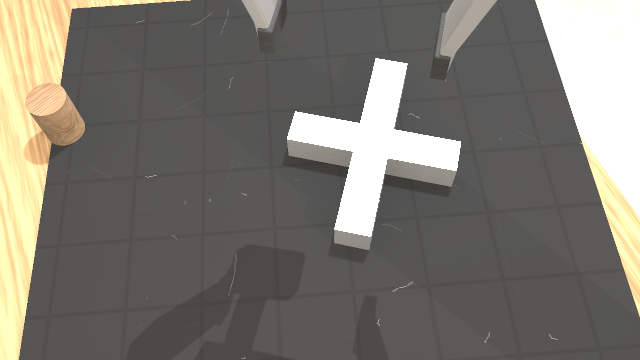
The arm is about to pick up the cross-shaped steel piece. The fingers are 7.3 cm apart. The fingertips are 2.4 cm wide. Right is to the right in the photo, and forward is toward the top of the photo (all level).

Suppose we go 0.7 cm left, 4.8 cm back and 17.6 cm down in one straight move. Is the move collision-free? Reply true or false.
false
